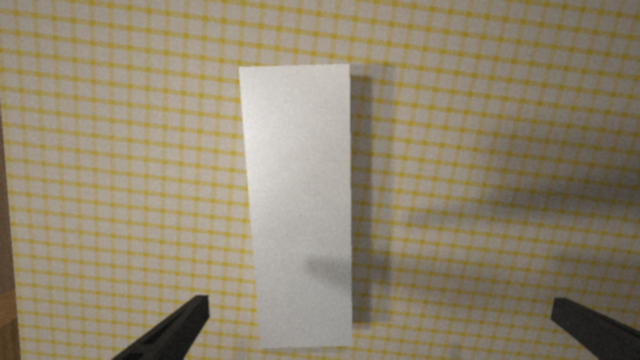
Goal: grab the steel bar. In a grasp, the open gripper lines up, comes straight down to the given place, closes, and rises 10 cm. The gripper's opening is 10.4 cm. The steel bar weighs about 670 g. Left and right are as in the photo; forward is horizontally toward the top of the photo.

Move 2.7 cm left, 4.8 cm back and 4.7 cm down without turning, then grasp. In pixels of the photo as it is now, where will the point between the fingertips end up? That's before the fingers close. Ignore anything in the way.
(304, 328)

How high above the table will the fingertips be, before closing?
0.4 cm

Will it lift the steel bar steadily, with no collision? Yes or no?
No

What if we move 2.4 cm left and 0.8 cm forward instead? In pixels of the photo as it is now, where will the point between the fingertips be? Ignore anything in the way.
(301, 281)

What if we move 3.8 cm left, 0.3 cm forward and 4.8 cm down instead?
(281, 236)

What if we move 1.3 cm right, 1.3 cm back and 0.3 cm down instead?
(416, 337)
